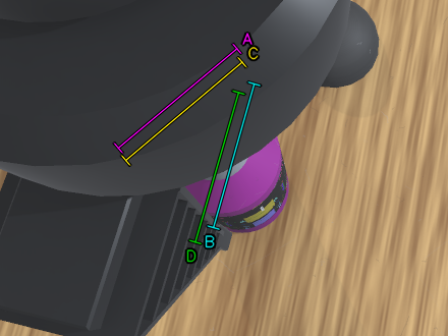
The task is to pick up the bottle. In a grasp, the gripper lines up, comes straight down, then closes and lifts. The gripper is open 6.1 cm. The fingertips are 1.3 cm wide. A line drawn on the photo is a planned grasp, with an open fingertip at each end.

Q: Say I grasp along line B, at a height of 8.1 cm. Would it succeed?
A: Yes
